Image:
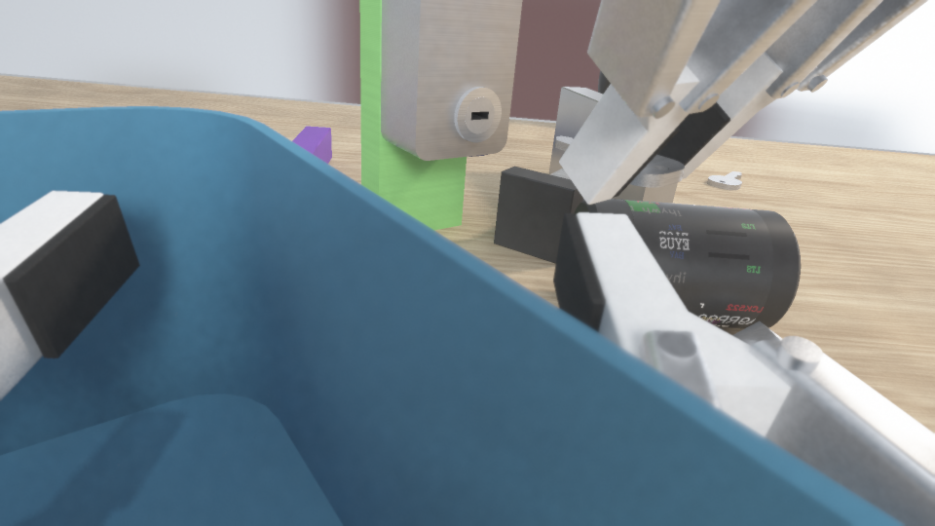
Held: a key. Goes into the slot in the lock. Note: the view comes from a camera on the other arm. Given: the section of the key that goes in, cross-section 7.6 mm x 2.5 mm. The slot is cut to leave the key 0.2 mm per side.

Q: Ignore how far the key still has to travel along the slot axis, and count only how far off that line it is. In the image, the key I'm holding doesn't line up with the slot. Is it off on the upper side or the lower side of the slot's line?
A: upper
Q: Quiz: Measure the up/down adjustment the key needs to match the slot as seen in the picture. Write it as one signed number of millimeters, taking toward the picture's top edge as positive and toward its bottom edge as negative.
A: -0.8 mm
